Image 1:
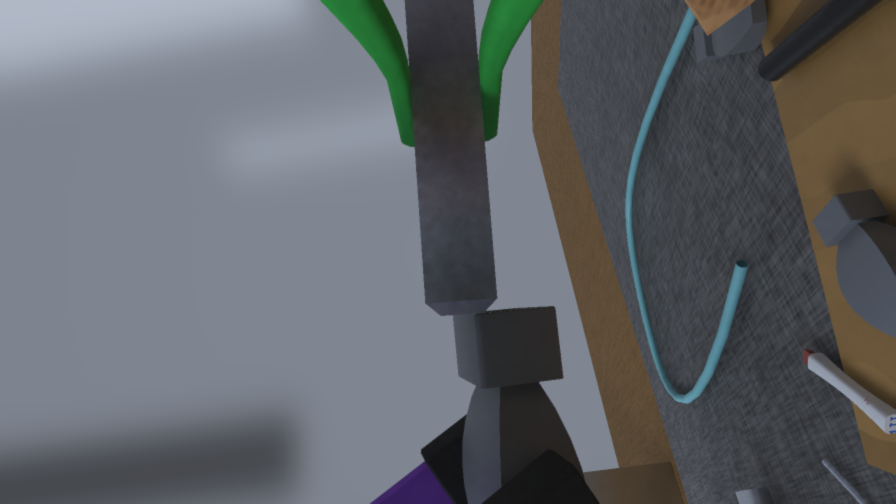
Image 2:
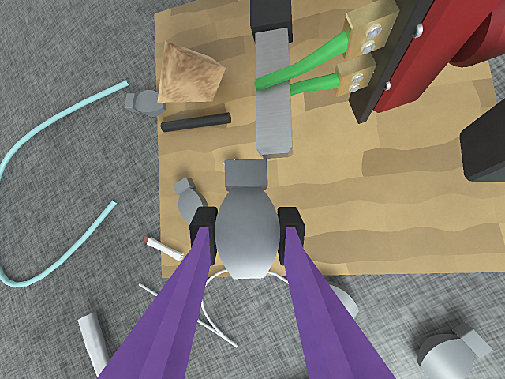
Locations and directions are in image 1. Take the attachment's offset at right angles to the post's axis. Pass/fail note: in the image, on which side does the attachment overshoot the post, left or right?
Right
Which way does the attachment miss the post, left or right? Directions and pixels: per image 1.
right
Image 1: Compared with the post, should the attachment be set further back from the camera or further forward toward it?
Further forward
